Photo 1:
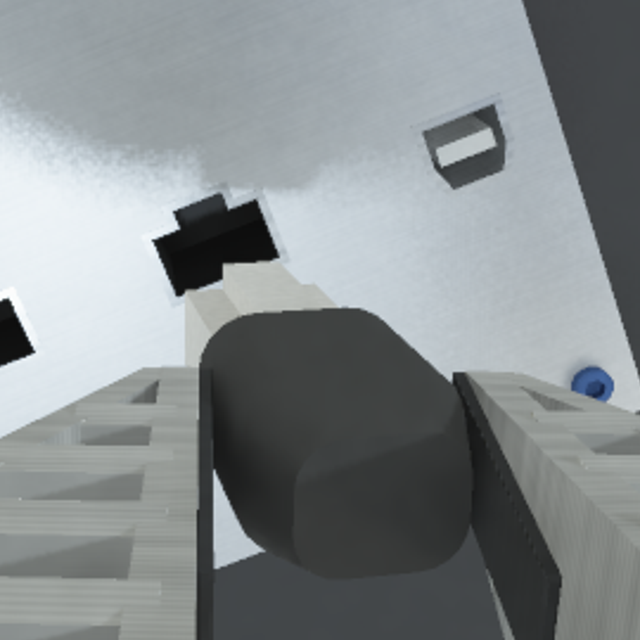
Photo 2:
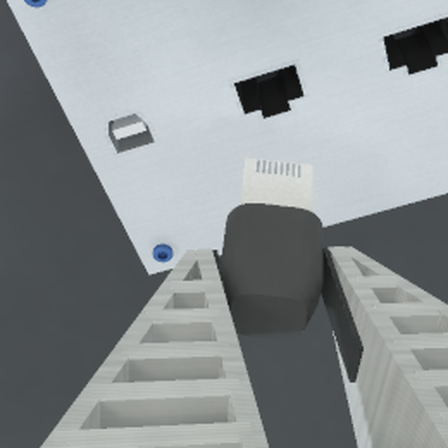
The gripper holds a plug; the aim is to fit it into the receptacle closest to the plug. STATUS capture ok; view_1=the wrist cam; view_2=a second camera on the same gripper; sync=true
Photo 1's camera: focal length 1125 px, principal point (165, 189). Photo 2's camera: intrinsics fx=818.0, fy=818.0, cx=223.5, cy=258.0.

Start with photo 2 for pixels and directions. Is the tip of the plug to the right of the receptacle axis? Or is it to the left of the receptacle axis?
Left

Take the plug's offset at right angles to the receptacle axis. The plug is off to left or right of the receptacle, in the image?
Left

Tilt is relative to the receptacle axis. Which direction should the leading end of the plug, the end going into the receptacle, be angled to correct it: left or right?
left

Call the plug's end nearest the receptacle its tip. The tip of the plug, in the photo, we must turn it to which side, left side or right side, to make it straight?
left

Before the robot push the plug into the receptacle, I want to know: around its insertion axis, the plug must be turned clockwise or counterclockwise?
Counterclockwise

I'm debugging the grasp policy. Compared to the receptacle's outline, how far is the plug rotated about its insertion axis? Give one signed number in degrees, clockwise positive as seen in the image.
22°

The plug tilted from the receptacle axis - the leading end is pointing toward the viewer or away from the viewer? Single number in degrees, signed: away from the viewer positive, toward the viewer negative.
-1

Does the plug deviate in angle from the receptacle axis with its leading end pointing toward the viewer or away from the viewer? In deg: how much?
Toward, 1°

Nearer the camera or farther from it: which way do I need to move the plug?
Nearer the camera.

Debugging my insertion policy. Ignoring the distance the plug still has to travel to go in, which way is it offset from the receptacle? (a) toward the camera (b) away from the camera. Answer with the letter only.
b

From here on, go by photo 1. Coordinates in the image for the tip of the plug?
(249, 322)

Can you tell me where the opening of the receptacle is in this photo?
(216, 248)

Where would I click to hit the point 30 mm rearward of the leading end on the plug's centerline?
(365, 480)

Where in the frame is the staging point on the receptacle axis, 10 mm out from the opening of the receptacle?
(224, 280)

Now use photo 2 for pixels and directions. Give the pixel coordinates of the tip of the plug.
(277, 175)

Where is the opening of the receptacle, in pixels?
(269, 89)

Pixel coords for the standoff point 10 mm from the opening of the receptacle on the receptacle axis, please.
(273, 116)

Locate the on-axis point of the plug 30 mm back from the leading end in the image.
(268, 301)

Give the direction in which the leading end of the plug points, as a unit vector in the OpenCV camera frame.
[0.09, -0.68, 0.72]

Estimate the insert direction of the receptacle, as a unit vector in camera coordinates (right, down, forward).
[-0.04, -0.65, 0.76]

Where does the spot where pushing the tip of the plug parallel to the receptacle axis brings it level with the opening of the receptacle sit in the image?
(264, 99)

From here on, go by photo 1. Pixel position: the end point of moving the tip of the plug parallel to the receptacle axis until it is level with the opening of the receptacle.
(222, 230)

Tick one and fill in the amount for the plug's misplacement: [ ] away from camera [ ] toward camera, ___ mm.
Toward camera, 1.9 mm

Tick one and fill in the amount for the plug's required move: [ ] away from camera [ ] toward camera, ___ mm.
Away from camera, 1.9 mm
